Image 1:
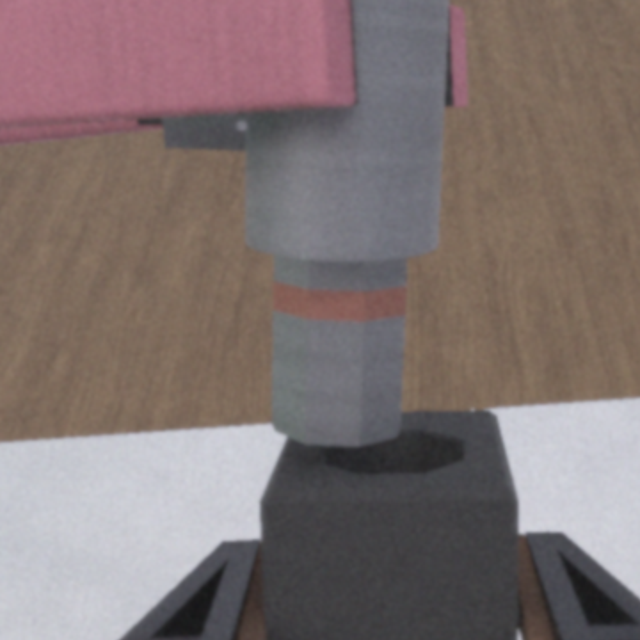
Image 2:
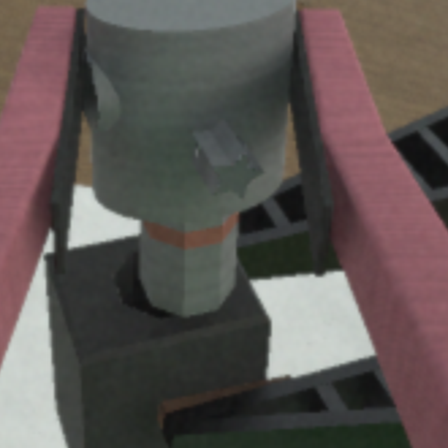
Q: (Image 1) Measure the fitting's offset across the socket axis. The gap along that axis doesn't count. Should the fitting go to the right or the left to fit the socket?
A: It should go to the right.
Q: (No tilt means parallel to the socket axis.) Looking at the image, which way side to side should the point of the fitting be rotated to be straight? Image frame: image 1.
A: Right
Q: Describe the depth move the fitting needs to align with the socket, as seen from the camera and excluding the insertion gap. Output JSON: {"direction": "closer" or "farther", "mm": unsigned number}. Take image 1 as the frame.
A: {"direction": "farther", "mm": 1.4}
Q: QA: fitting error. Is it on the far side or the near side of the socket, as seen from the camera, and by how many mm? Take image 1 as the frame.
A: Near side, 1.4 mm
